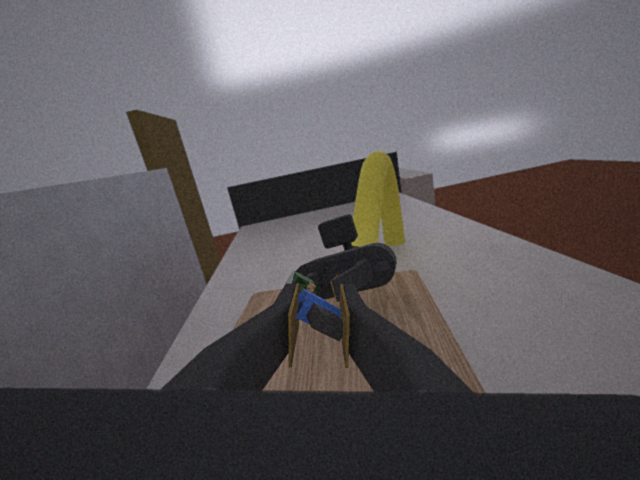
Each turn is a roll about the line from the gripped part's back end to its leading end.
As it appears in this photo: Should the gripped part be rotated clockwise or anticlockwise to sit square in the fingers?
anticlockwise
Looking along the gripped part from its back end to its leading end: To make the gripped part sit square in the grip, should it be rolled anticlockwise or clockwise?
anticlockwise
